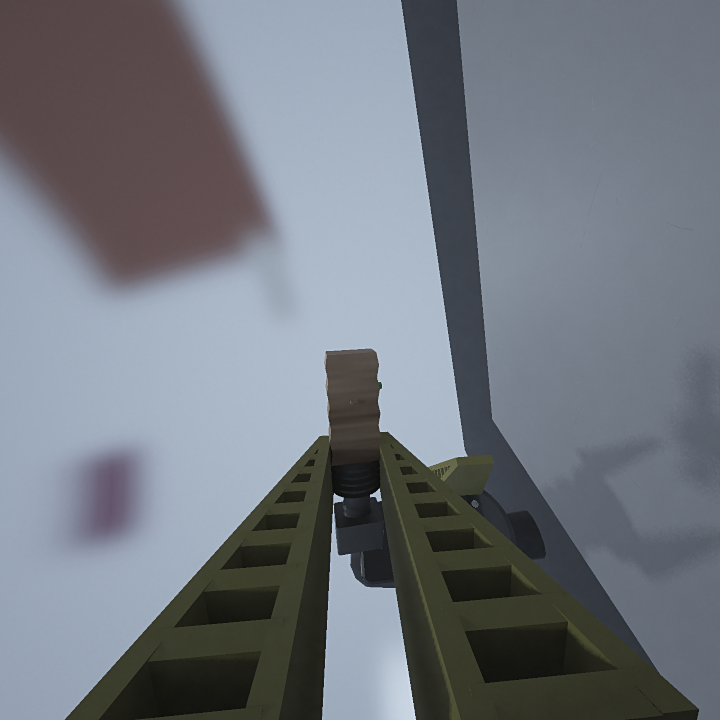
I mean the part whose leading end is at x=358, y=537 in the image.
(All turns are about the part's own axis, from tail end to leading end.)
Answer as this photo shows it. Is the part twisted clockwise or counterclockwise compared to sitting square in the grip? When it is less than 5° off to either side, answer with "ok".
Counterclockwise
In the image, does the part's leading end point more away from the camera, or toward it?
Away
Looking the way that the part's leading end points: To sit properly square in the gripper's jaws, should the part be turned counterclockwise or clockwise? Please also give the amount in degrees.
Clockwise, 7°
